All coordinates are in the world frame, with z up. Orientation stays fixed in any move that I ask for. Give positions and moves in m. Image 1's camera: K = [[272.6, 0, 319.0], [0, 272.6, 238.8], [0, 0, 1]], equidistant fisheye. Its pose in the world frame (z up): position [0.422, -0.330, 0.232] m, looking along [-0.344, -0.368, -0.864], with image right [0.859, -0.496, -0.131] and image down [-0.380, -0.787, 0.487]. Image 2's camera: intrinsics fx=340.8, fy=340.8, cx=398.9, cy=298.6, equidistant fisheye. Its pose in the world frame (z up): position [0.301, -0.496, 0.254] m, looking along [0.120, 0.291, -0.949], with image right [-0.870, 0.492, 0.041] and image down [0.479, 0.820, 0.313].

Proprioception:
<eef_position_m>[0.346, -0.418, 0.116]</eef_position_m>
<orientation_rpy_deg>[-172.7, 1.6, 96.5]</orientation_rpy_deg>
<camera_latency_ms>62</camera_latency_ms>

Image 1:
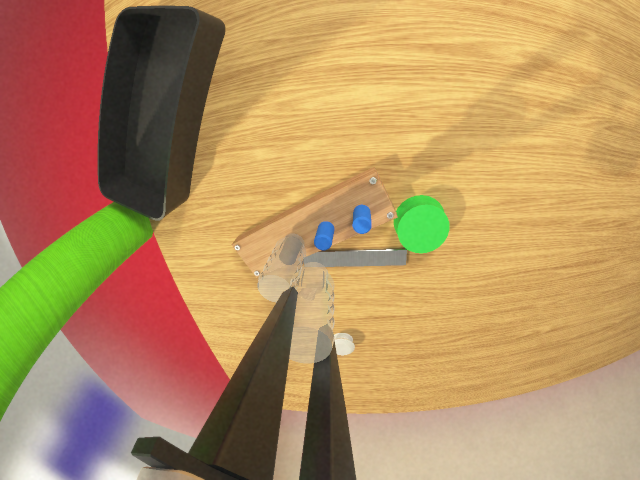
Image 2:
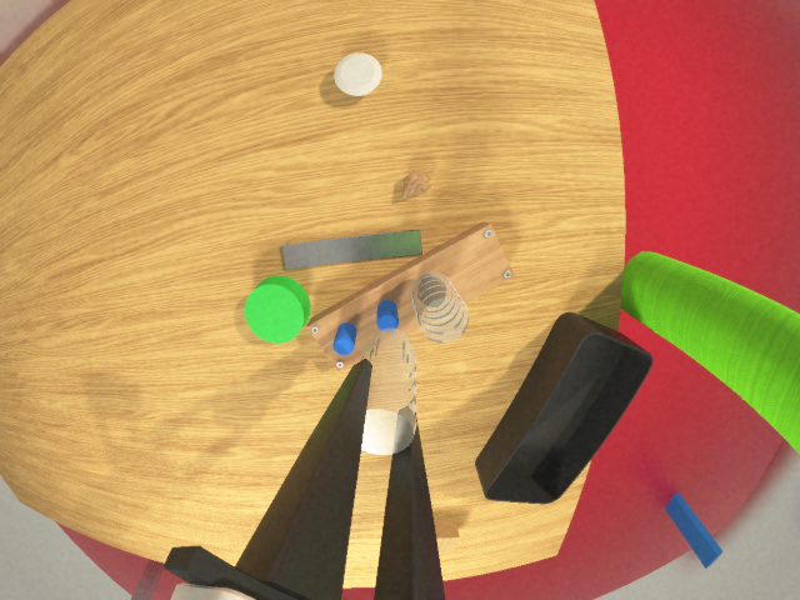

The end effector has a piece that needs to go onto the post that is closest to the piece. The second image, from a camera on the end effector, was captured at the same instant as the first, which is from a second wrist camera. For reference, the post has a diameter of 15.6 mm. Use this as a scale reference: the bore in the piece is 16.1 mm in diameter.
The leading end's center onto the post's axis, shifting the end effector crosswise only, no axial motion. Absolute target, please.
[0.349, -0.416, 0.116]
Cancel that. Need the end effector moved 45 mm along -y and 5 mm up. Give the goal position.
[0.346, -0.463, 0.121]
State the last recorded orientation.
[-172.7, 1.6, 96.5]
